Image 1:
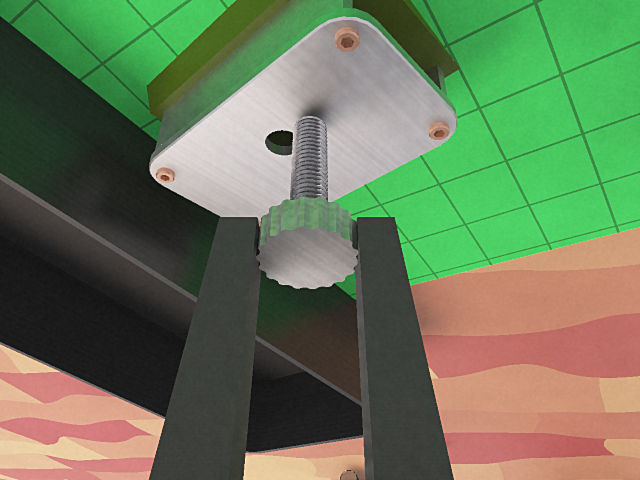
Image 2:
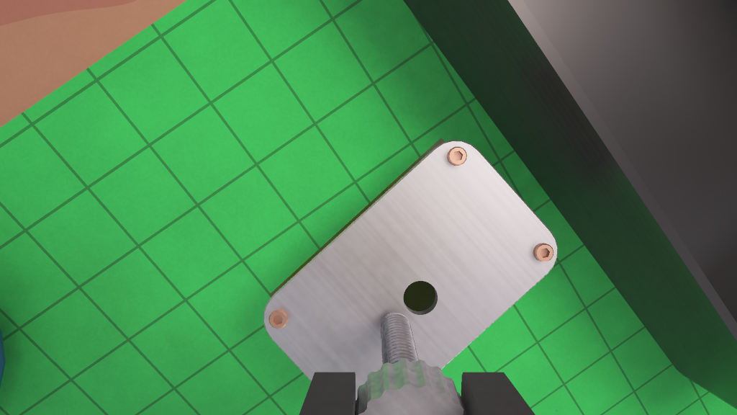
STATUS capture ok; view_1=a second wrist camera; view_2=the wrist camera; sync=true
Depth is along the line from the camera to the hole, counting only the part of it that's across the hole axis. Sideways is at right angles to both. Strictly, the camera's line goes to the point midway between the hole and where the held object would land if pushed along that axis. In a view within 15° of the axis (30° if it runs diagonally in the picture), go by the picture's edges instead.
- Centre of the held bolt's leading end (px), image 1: [310, 128]
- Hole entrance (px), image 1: [283, 143]
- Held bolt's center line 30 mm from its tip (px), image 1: [308, 225]

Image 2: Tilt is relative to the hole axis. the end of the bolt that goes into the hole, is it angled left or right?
right

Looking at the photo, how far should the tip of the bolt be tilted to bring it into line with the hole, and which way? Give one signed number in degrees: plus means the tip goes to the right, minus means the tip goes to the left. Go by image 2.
-3°
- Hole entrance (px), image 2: [420, 297]
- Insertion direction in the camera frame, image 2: [-0.01, -0.03, 1.00]
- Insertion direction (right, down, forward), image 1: [0.01, -0.85, 0.53]

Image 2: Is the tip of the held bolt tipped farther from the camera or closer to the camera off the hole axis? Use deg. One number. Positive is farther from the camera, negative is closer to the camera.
-7
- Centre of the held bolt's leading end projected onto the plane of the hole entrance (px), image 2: [394, 323]
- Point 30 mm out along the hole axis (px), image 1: [276, 247]
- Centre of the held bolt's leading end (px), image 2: [395, 325]
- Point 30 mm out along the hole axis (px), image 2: [444, 341]
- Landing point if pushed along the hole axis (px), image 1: [310, 123]

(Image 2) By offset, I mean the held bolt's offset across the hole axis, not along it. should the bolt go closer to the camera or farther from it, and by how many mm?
closer to the camera, 4.0 mm

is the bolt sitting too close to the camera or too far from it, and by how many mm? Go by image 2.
too far from the camera, 4.0 mm

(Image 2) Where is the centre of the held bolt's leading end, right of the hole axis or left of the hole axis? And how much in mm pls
Left, 8.7 mm

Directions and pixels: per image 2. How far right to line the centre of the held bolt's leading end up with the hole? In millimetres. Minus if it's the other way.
8.7
